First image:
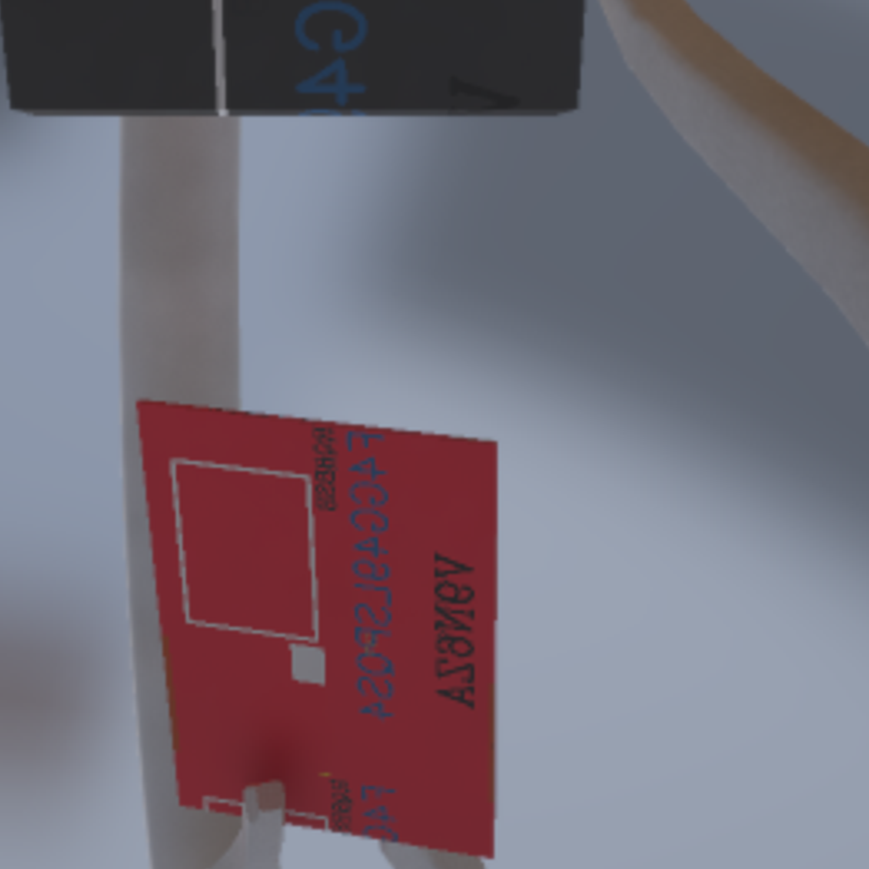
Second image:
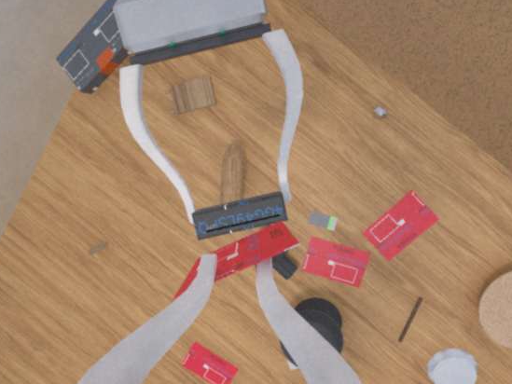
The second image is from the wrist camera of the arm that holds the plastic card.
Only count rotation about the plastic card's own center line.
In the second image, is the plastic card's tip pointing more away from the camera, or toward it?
Away

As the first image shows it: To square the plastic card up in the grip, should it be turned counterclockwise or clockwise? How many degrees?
Counterclockwise, 25.6 deg

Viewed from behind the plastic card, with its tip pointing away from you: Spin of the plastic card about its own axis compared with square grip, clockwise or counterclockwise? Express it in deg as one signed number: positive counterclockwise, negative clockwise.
25.6
